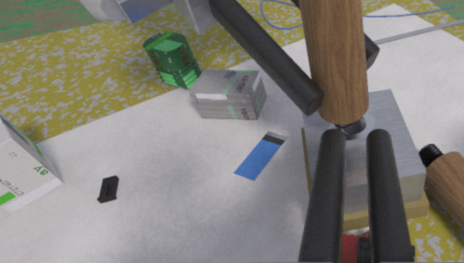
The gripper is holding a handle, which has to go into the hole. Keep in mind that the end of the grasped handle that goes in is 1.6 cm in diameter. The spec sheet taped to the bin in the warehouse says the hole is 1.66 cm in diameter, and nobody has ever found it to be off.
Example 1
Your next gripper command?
Tilt the handle's top 11° away from the camera, pivoting on its lower end. Shift the handle 5.3 mm right. Then push it straight in.
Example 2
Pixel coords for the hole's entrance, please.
(352,123)
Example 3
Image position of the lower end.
(344,119)
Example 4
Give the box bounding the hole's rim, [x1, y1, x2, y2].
[340, 115, 365, 132]
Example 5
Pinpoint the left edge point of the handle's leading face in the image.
(333,120)
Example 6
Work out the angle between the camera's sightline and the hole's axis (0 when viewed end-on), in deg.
45
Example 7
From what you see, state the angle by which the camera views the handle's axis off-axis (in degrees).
35
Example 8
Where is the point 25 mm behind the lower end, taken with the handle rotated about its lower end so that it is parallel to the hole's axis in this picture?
(341,89)
